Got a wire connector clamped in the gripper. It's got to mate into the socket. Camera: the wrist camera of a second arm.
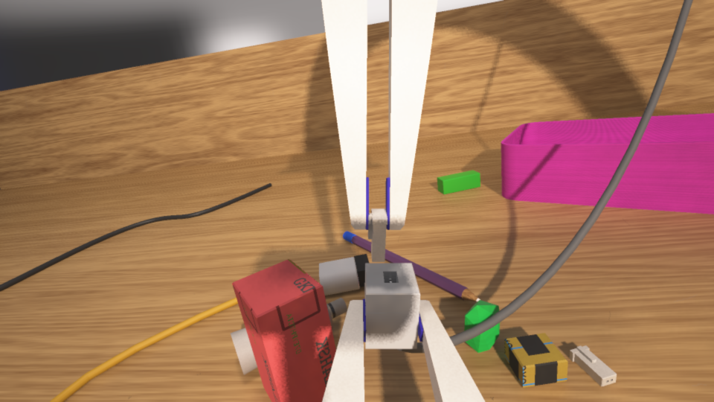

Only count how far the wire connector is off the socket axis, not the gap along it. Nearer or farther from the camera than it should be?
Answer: nearer

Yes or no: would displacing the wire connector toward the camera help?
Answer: No

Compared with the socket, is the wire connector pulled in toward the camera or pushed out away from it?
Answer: Pulled in

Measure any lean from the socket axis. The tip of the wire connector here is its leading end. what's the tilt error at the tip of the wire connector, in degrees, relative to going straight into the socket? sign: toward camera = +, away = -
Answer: -3°

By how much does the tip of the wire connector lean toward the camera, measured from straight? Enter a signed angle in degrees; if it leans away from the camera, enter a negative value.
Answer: -3°

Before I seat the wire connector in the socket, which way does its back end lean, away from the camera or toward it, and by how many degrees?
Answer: Toward the camera, by 3 degrees.

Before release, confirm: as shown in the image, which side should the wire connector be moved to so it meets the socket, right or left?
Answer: Right

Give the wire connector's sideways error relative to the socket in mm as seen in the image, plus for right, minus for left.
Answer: -5.0 mm

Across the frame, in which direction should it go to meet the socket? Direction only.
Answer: right
